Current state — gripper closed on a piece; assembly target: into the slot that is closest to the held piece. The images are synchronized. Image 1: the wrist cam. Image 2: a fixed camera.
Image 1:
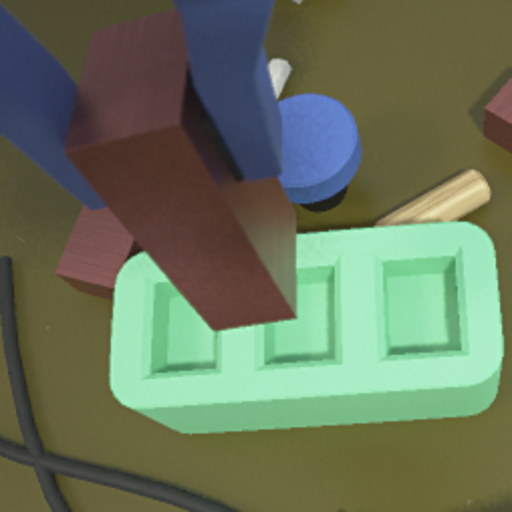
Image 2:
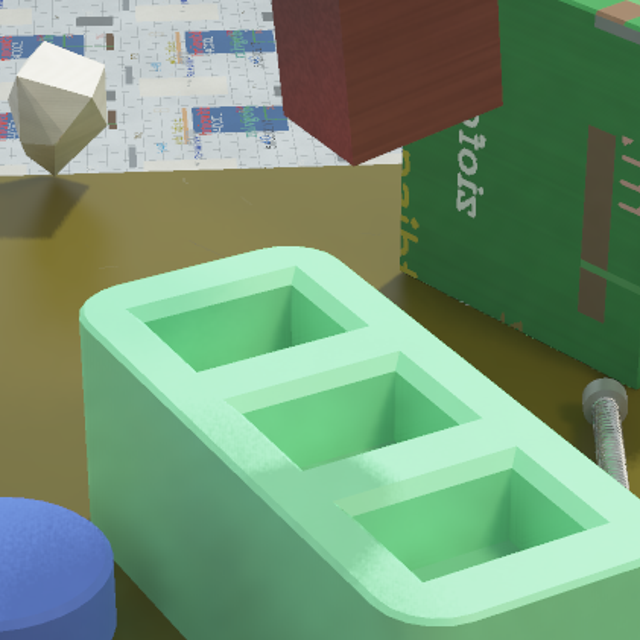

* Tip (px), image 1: (255, 271)
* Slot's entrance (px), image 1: (297, 311)
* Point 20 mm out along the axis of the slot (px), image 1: (279, 284)
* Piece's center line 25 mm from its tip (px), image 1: (212, 204)
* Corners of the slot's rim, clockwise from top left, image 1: (262, 268), (332, 262), (334, 357), (261, 362)
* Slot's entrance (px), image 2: (352, 408)
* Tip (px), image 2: (392, 110)
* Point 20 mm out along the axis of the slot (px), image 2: (353, 285)
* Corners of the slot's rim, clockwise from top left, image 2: (241, 402), (395, 359), (463, 415), (305, 461)
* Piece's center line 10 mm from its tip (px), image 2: (387, 45)
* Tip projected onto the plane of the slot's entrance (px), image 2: (388, 394)
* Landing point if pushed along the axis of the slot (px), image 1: (301, 335)

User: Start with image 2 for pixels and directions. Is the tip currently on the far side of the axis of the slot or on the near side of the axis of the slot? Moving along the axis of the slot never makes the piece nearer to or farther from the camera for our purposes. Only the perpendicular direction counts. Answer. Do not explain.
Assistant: Far side

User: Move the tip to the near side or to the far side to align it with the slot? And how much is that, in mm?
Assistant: Near side, 4.3 mm

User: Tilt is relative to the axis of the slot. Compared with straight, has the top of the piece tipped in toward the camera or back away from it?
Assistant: It has tipped 6 degrees in toward the camera.

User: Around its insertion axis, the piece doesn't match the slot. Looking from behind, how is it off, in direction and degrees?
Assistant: Counter-clockwise by 3°

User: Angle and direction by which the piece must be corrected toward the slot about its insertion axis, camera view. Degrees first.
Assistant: 3° clockwise

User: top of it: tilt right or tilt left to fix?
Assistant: right

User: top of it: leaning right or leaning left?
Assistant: left

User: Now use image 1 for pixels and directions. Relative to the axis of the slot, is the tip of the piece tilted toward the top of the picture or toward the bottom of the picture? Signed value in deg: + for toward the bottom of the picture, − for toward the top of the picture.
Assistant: 7

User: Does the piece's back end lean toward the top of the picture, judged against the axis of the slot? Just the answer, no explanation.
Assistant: Yes

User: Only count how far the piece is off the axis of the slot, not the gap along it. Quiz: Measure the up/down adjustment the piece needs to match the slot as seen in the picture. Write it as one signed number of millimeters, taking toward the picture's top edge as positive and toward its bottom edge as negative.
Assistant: +6.6 mm
